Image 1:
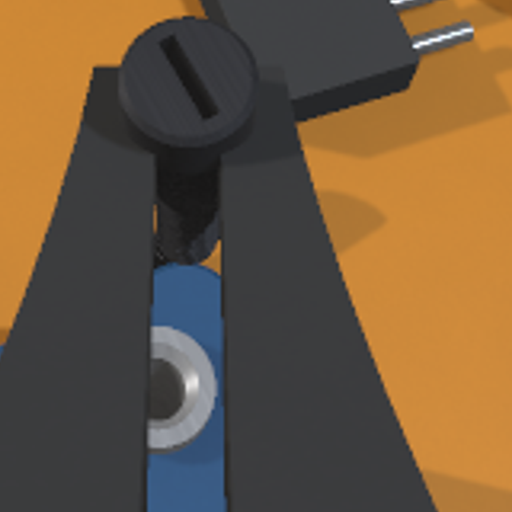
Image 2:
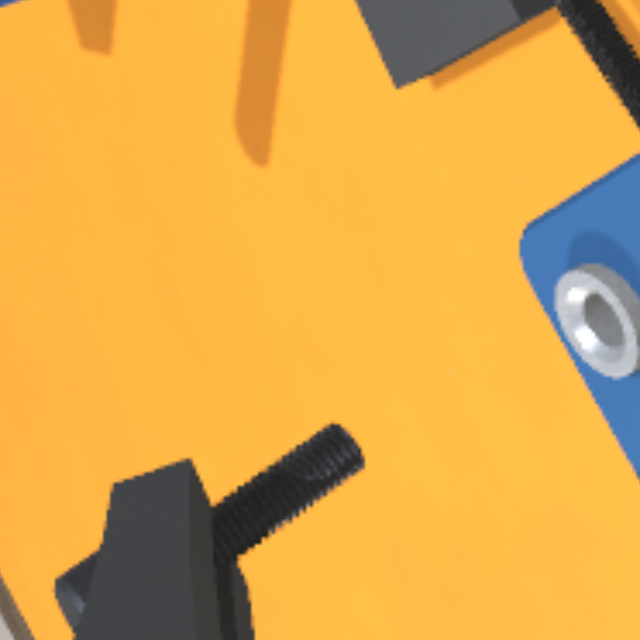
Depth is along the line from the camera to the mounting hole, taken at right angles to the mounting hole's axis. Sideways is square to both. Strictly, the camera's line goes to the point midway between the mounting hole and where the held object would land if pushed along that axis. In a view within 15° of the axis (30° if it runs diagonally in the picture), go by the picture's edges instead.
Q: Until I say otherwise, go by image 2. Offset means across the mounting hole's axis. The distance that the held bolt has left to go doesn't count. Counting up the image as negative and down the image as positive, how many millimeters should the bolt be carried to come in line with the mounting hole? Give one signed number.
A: +0.8 mm

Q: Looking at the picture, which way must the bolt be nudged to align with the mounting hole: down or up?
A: Down

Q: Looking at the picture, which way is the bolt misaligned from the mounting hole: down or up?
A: Up

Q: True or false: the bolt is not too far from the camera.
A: False

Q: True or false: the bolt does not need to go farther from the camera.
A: True

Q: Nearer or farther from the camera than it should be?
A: farther

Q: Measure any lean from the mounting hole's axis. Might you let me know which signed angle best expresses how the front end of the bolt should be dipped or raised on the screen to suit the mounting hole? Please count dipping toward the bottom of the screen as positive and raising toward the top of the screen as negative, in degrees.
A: +7°
